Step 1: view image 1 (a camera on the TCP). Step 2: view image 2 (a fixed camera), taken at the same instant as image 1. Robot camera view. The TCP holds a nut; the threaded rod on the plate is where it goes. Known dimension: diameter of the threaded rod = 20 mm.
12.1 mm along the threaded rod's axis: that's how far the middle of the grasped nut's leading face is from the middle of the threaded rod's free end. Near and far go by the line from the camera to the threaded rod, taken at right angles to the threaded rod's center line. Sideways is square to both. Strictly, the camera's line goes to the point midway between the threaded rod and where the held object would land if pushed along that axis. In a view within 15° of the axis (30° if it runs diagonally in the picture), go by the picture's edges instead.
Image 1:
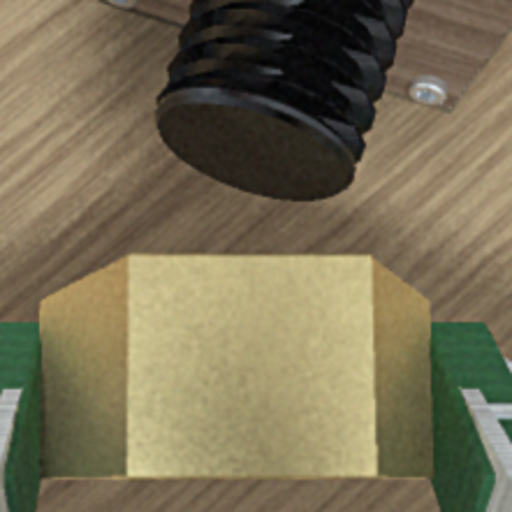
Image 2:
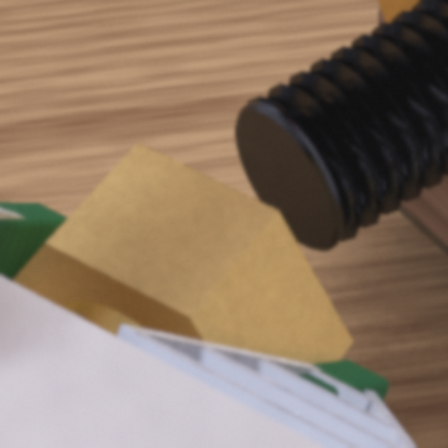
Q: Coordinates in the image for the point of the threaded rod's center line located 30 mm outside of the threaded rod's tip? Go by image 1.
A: (145, 467)

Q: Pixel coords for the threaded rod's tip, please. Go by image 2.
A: (283, 180)

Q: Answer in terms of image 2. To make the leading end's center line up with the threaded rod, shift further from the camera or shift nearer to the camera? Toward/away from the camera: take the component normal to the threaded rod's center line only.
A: Nearer

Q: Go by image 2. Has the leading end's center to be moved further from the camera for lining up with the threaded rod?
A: No

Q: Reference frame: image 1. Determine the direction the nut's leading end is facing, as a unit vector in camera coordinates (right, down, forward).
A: [0.00, -0.99, 0.11]

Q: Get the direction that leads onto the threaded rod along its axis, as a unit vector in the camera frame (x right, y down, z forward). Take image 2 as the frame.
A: [0.80, -0.43, 0.43]

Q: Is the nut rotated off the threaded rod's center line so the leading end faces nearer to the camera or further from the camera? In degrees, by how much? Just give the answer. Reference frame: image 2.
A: Further, 11 degrees

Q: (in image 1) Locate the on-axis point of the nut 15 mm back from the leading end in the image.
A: (236, 456)

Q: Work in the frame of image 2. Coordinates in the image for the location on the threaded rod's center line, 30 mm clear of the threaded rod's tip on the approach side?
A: (68, 310)

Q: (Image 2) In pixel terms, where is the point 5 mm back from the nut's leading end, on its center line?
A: (190, 299)

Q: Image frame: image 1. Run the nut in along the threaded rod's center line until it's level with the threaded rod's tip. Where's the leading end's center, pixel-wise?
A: (273, 181)

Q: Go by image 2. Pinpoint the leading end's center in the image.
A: (215, 269)

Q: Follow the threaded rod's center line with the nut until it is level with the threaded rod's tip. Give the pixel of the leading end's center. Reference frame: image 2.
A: (298, 217)

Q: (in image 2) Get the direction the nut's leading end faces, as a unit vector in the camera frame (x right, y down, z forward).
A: [0.56, -0.57, 0.60]

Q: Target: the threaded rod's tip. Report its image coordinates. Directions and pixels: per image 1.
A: (250, 156)

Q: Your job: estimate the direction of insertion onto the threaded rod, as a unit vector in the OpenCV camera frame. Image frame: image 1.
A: [0.32, -0.94, 0.11]

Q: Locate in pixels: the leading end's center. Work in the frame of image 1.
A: (234, 298)
